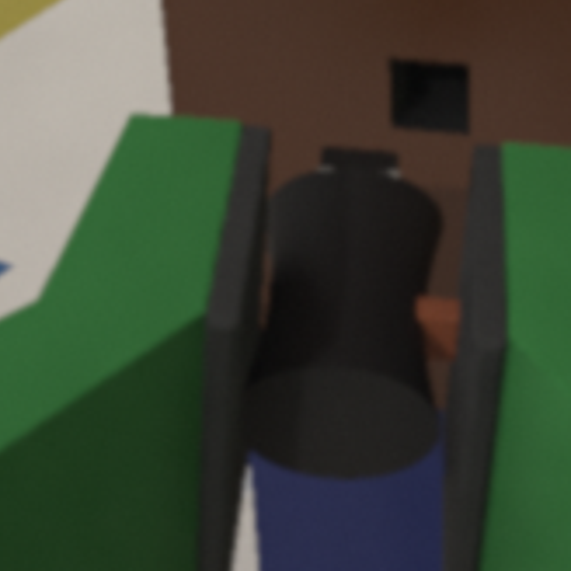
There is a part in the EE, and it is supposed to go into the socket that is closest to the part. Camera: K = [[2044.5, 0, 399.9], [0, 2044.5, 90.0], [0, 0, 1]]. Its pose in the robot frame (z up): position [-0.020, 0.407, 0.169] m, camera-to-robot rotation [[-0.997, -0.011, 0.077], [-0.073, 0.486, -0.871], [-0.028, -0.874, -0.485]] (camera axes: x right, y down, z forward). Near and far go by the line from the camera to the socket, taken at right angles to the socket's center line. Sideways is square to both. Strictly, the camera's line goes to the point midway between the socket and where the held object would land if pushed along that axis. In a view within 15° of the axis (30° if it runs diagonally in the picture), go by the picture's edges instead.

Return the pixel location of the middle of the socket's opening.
(429, 96)

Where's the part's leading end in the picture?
(358, 174)

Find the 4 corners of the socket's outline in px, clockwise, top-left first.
(388, 57), (469, 64), (470, 135), (391, 128)

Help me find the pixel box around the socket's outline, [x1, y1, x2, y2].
[388, 57, 470, 135]

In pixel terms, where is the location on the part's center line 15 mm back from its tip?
(347, 297)

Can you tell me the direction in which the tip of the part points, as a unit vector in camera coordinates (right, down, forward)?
[0.03, -0.48, 0.88]

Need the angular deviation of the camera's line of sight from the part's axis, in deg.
31

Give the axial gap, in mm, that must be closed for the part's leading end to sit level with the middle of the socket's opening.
11.7 mm

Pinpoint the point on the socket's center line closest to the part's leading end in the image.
(394, 178)

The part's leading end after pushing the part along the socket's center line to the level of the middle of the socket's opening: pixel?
(396, 93)

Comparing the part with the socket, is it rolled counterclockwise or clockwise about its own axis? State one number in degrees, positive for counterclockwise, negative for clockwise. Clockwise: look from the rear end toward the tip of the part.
-6

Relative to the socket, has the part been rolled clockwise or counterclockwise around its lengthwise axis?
clockwise

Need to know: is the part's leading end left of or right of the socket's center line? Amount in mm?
2.4 mm left

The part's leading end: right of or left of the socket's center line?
left

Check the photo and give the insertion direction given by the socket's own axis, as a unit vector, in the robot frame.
[-0.15, -0.99, 0.00]

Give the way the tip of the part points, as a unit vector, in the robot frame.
[0.04, -1.00, -0.01]

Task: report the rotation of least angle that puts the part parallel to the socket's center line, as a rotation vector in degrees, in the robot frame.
[0, 0, -11]

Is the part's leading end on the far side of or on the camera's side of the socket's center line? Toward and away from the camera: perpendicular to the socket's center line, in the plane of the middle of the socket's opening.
far side

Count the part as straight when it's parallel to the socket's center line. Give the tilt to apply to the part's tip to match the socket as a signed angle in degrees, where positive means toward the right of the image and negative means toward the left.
+10°

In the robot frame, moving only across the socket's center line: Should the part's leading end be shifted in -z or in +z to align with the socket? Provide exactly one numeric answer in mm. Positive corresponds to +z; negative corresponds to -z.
0.0

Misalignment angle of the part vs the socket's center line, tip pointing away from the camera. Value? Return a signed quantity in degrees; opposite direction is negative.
5

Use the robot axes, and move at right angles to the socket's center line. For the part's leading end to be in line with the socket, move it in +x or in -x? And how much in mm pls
2.5 mm -x
